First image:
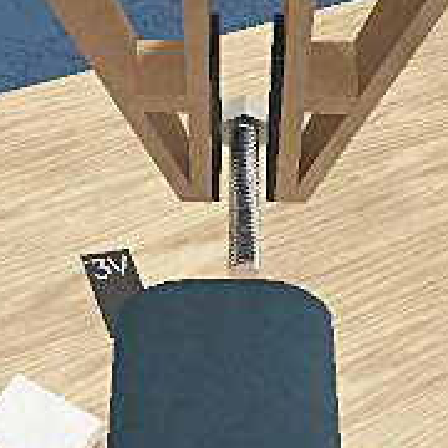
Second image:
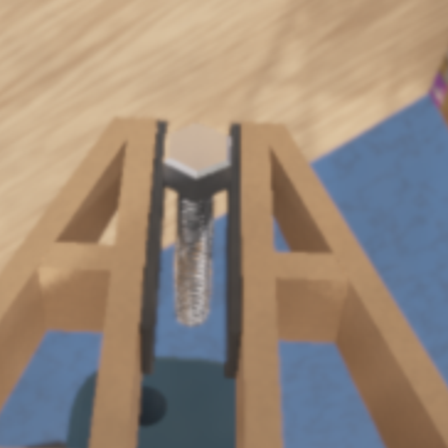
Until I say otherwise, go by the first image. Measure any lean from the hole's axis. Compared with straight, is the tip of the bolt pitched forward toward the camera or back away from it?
The tip is pitched back away from the camera.

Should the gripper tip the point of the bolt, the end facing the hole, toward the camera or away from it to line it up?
Toward the camera

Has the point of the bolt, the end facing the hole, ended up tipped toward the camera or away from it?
Away from it

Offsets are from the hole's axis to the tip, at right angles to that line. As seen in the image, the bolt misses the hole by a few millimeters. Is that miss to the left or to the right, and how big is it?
To the right, 5.2 mm

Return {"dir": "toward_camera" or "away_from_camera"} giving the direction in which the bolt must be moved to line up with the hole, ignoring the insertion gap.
{"dir": "toward_camera"}

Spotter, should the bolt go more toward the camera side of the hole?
Yes
